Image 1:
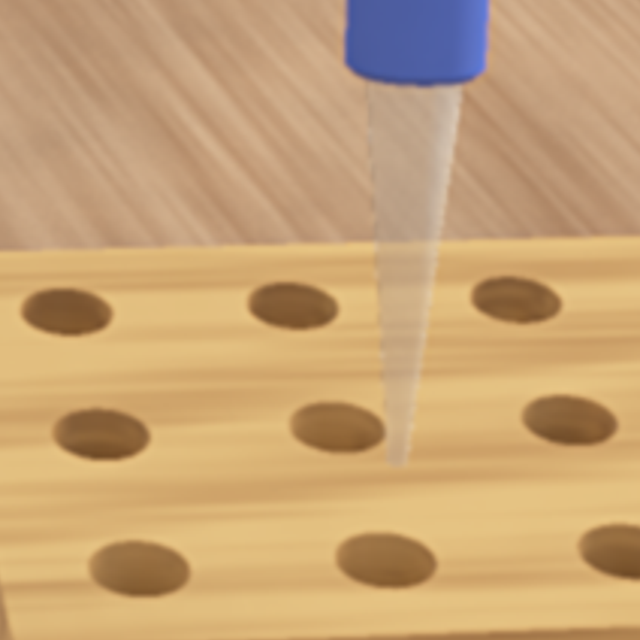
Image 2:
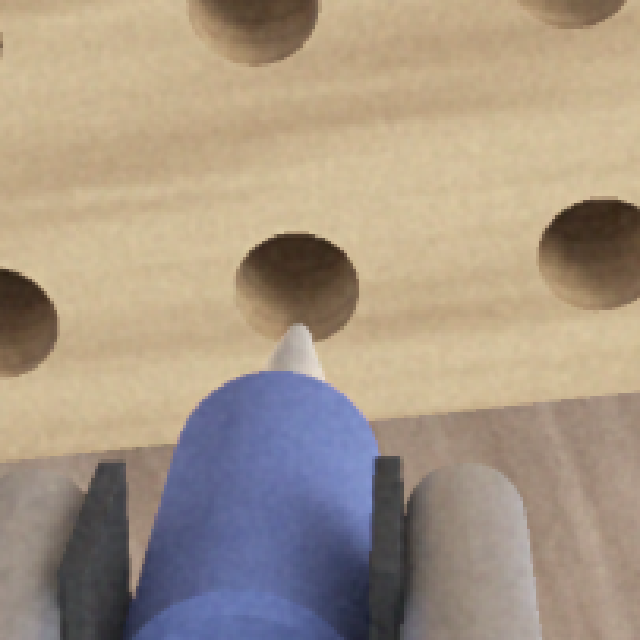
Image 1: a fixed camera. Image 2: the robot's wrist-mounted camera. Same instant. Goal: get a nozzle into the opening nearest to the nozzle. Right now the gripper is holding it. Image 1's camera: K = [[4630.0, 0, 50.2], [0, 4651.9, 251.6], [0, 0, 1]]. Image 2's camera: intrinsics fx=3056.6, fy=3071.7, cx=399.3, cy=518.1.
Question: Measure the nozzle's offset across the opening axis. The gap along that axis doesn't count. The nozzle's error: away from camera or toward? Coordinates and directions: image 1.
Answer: Away from the camera.

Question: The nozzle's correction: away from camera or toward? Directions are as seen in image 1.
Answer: Toward the camera.

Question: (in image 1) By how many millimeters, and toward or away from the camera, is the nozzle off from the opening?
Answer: 1.4 mm away from the camera.

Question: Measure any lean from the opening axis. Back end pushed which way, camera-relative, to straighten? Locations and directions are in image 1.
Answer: Toward the camera.

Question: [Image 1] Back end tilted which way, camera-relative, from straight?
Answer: Away from the camera.

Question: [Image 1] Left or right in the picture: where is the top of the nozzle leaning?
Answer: Left

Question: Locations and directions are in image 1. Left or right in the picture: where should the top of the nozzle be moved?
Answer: Right
